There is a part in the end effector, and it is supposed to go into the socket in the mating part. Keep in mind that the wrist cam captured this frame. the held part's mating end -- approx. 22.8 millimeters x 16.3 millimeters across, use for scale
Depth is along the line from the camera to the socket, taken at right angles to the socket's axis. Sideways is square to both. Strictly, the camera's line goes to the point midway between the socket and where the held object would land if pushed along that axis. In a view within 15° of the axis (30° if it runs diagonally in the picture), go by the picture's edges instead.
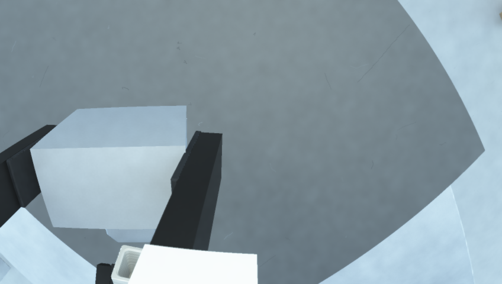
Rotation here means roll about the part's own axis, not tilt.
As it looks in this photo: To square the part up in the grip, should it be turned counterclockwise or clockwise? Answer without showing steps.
Clockwise
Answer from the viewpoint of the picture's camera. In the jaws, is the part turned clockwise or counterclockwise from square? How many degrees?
12.0° counterclockwise
